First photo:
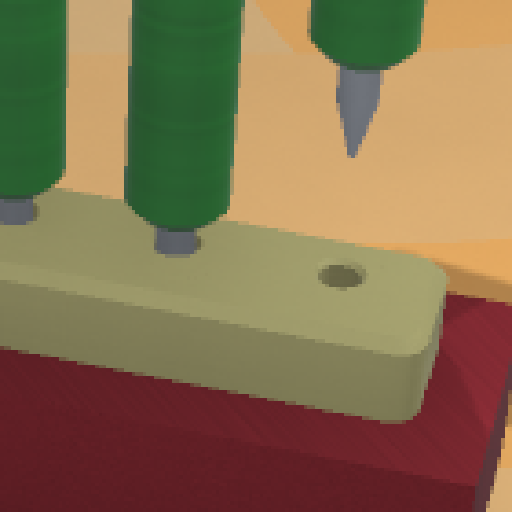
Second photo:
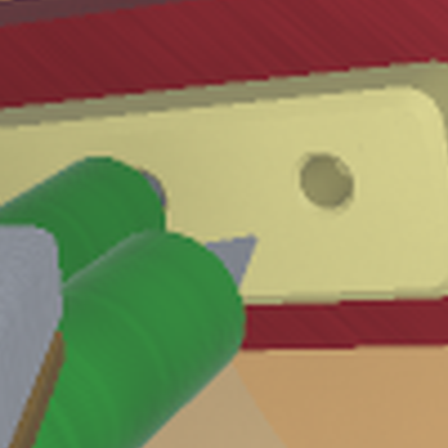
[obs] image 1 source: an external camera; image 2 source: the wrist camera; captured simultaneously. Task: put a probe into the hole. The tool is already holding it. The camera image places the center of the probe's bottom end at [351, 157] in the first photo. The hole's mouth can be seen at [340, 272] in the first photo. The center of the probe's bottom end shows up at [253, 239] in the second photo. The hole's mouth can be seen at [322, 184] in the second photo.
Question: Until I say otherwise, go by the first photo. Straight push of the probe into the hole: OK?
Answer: Yes. It's lined up and straight, so guide it straight in.
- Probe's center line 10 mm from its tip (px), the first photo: [359, 79]
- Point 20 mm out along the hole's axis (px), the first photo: [355, 124]
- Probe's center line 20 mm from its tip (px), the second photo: [143, 329]
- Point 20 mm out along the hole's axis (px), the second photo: [232, 258]
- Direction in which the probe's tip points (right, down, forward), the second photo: [0.40, -0.33, 0.86]
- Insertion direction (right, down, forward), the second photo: [0.40, -0.33, 0.86]
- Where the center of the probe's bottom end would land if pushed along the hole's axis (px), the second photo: [321, 183]
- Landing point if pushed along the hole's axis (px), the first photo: [340, 272]
